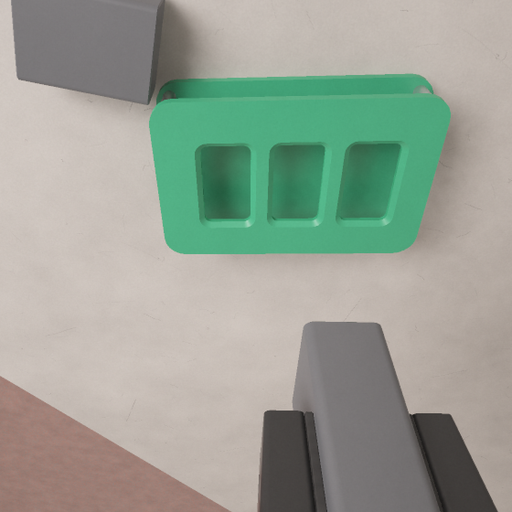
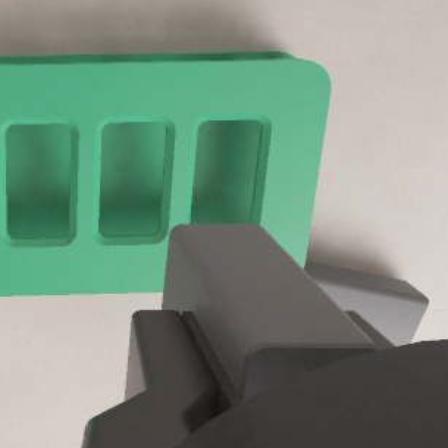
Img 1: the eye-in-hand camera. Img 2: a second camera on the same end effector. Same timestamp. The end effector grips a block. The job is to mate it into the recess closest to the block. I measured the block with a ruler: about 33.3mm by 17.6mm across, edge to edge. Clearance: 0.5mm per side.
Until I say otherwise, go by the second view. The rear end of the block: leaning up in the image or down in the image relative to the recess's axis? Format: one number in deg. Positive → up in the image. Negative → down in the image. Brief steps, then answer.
Leading end at [207, 306]
30 mm back along its center line: [258, 390]
If it were straight, that would be at [259, 388]
The difference has a component of 2.5 px down in the image
At about 5.68 px/mm, that's 2.5 / 5.68 = 0.4 mm
Its rear end leans asin(0.4 / 30) = 1° that way, so its leading end points up in the image
Final answer: -1
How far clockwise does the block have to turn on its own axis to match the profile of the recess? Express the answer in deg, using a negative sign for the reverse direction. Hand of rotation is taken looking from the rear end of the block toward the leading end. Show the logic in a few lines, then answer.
Across its leading end, its midline runs from [163, 305] to [250, 306]
Matched to the recess, that would run from [163, 307] to [250, 305]
So it's rolled about 2° clockwise
Final answer: -2
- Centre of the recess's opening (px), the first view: [297, 187]
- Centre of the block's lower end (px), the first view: [332, 366]
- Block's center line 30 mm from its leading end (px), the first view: [357, 493]
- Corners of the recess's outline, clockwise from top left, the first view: [274, 147], [327, 146], [318, 223], [271, 223]
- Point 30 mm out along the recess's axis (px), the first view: [306, 236]
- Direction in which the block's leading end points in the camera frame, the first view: [0.03, -0.62, 0.79]
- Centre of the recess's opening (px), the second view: [133, 182]
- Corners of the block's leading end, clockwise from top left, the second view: [172, 225], [263, 225], [239, 379], [155, 379]
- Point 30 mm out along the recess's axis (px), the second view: [154, 215]
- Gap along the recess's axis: 82.3 mm
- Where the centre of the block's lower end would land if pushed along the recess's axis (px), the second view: [130, 185]
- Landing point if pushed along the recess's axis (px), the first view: [300, 185]
